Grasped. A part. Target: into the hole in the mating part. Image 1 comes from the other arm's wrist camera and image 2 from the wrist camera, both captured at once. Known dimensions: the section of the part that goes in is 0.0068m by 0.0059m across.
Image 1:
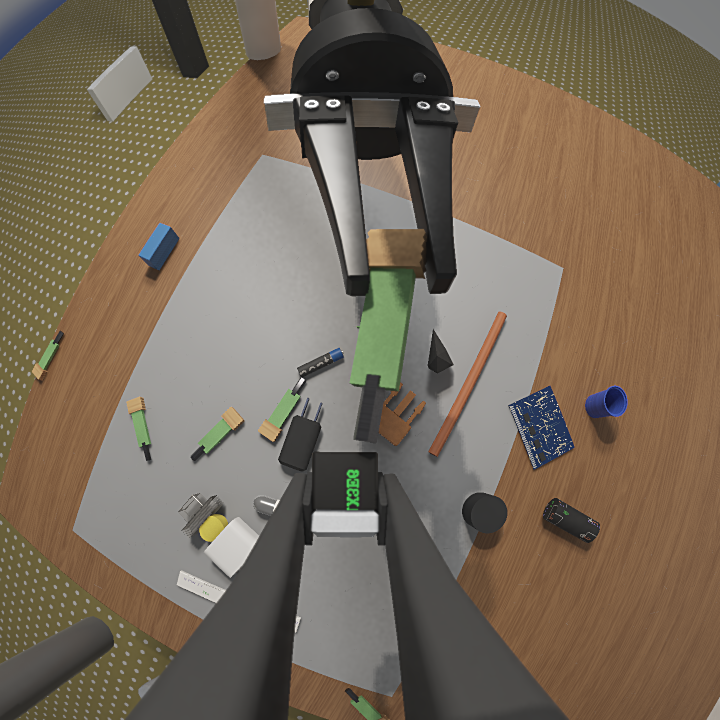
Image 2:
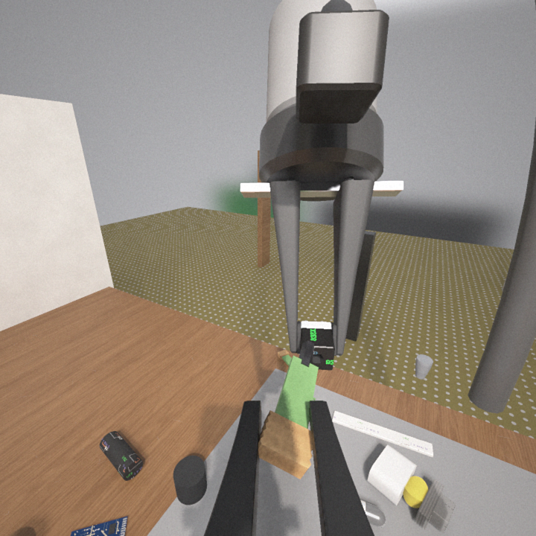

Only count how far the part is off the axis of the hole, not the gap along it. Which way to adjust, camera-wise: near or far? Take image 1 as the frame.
Far.
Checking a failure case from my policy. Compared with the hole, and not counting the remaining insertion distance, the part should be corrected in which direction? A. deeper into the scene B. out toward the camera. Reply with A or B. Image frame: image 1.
A
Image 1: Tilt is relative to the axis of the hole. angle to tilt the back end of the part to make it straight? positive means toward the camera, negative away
-3.9°
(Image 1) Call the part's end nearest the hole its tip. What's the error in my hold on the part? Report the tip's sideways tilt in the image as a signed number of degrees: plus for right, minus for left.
-10.0°
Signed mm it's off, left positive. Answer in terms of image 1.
-6 mm
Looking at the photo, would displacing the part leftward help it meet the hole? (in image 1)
Yes
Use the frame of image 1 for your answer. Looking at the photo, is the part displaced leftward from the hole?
No
